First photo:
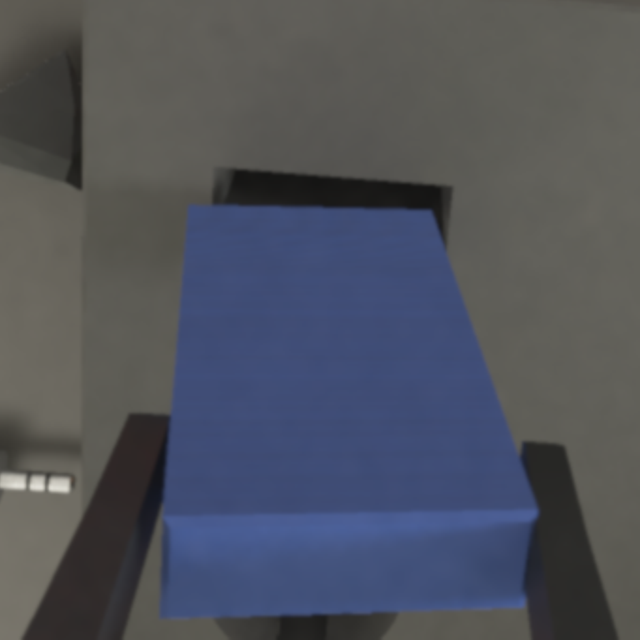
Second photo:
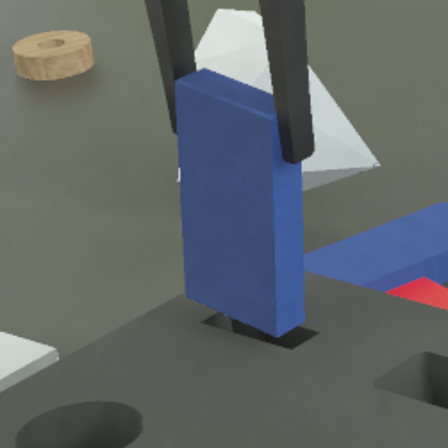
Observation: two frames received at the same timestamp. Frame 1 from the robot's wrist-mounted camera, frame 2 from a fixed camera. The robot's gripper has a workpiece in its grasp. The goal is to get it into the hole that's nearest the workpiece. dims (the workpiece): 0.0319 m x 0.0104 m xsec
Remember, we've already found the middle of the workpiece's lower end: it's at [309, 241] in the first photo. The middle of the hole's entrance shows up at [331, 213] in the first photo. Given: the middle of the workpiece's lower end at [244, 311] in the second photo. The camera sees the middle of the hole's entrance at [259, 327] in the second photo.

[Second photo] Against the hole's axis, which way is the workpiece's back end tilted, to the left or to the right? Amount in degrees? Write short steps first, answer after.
Tip at [244, 311]
50 mm back along its center line: [238, 137]
If it were straight, that would be at [217, 131]
The difference has a component of 19.8 px to the right
At about 4.09 px/mm, that's 19.8 / 4.09 = 4.8 mm
Its back end leans asin(4.8 / 50) = 6° that way, so its tip points to the left
Answer: right, 6 degrees
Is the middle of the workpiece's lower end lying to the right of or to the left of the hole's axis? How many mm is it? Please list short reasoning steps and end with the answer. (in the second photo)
Tip at [244, 311], hole at [259, 327]
Gap along the axis ≈ 5.0 mm
Pushed straight in, it lands at [247, 328]
Its miss has a component of 12.2 px to the left
Scale that way ≈ 3.91 px/mm
Offset = 12.2 / 3.91 = 3.1 mm
Answer: left, 3.1 mm
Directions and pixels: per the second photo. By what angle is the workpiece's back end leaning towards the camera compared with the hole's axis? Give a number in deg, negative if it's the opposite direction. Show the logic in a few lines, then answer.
If it were straight, the workpiece would be seen about 65° from end-on
It's seen about 59° from end-on
Its back end leans 65 - 59 = 6° nearer to the camera, so its tip points further from the camera
Answer: 6
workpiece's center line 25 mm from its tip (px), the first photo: [321, 338]
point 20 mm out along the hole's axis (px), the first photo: [320, 283]
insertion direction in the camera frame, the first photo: [-0.01, -0.32, 0.95]
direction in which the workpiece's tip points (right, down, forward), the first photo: [-0.14, -0.32, 0.94]
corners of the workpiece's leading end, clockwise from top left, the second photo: [189, 298], [213, 285], [301, 323], [277, 337]
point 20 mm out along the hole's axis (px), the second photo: [249, 257]
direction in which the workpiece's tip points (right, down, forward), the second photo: [-0.07, 0.85, 0.52]
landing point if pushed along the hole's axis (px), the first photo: [311, 224]
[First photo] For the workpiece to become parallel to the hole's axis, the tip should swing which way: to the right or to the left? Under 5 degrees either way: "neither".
right
